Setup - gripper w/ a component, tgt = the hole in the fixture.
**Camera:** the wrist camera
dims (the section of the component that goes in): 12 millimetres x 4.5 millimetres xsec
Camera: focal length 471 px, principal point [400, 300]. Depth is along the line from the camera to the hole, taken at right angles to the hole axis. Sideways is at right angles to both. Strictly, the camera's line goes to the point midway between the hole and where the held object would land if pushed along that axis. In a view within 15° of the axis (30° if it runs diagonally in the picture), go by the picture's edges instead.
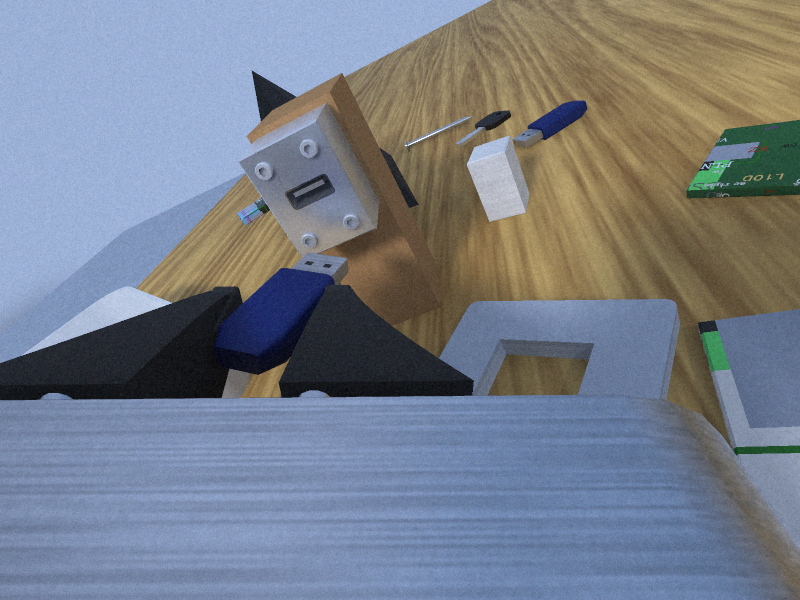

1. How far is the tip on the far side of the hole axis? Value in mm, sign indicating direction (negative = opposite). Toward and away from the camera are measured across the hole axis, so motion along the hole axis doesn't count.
11.1
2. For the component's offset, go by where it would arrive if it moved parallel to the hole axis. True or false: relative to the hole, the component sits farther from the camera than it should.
True
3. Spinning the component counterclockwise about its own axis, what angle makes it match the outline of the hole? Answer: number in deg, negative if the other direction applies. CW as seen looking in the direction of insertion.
25
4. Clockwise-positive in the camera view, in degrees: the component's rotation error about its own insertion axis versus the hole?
25°
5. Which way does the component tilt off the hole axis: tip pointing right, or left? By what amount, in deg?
right, 16 deg
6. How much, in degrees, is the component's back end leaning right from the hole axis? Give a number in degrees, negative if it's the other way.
-16
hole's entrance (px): [309, 192]
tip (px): [328, 262]
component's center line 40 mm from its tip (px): [246, 350]
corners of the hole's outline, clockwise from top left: [285, 193], [324, 174], [334, 191], [295, 209]
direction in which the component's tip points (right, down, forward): [0.30, -0.52, 0.80]
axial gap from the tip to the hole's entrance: 14.8 mm
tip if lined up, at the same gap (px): [300, 213]
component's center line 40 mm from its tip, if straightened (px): [303, 358]
